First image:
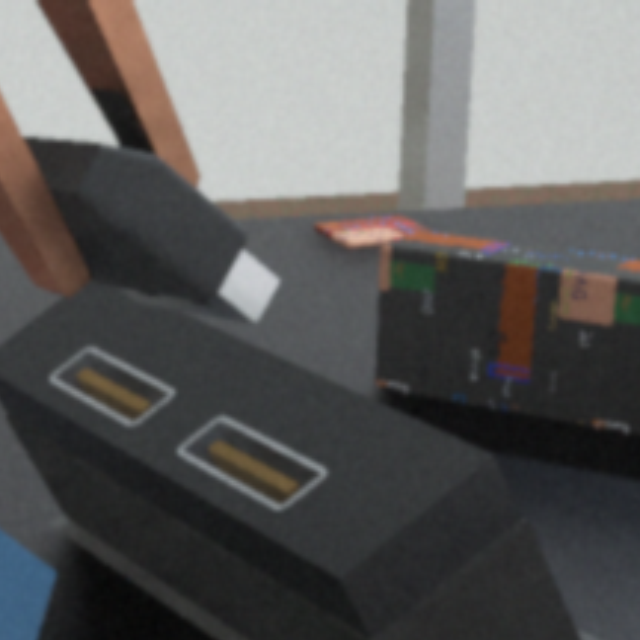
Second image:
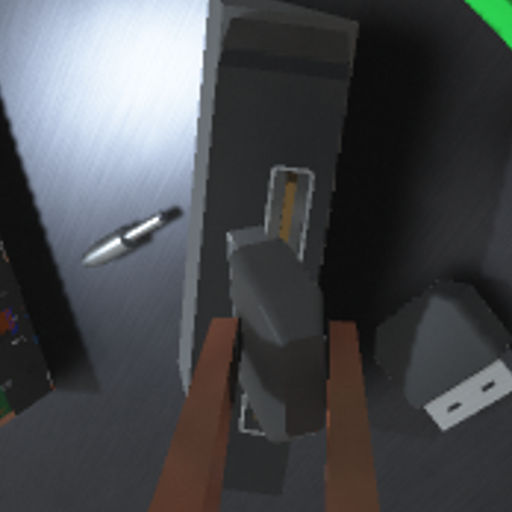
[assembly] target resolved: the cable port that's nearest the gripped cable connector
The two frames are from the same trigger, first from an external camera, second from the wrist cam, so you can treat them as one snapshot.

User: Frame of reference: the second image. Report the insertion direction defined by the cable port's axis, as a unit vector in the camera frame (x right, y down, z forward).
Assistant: [0.07, -0.50, 0.86]
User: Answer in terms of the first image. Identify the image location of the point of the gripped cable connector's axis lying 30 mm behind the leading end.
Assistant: (67, 180)
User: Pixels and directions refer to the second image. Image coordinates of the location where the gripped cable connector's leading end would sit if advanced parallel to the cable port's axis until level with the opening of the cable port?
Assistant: (257, 228)
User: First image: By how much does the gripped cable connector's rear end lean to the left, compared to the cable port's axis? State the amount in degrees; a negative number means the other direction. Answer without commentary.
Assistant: 19
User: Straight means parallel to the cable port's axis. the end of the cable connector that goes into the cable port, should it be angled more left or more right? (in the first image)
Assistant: left
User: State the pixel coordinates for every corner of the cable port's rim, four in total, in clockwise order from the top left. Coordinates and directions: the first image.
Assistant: (181, 450), (220, 419), (323, 473), (281, 506)
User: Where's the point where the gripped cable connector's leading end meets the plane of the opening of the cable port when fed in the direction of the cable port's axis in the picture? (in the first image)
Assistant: (280, 435)
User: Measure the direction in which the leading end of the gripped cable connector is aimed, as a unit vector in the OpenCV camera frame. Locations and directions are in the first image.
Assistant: [0.71, 0.40, 0.58]
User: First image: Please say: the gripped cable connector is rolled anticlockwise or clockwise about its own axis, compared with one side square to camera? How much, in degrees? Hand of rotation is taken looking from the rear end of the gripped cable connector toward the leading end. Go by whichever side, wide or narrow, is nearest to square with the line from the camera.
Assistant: anticlockwise, 17°
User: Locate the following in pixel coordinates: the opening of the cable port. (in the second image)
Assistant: (285, 230)
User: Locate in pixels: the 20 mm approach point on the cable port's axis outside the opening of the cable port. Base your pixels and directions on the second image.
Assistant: (281, 273)
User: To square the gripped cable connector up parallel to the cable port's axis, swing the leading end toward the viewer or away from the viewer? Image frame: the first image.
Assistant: toward
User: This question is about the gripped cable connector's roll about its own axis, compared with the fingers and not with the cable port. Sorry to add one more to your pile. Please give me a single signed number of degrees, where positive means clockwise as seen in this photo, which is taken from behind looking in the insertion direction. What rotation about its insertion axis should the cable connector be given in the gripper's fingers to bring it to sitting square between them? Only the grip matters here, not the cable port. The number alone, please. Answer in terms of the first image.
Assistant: 3
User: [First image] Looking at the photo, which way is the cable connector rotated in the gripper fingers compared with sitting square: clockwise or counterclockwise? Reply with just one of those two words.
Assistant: counterclockwise
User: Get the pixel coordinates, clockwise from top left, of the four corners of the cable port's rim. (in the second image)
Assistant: (275, 169), (310, 173), (294, 287), (260, 283)
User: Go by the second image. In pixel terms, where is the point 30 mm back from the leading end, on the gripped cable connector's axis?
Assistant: (296, 374)
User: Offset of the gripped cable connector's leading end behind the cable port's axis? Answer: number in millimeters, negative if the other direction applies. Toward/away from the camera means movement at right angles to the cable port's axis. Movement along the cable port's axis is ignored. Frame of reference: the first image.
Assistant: 2.4
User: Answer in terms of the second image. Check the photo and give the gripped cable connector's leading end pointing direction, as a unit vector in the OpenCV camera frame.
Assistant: [-0.30, -0.48, 0.82]
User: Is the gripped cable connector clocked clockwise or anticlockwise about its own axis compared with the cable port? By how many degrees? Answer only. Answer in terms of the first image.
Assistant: anticlockwise, 9°
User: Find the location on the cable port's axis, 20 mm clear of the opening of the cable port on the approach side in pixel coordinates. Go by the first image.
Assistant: (195, 360)
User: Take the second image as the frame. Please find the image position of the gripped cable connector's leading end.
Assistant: (248, 290)
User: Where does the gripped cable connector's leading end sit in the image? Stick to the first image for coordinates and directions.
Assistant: (206, 292)
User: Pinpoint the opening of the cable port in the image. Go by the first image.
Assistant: (249, 461)
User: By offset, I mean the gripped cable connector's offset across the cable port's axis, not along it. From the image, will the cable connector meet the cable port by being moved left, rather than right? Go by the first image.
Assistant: Yes
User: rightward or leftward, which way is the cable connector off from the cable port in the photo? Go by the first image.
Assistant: rightward
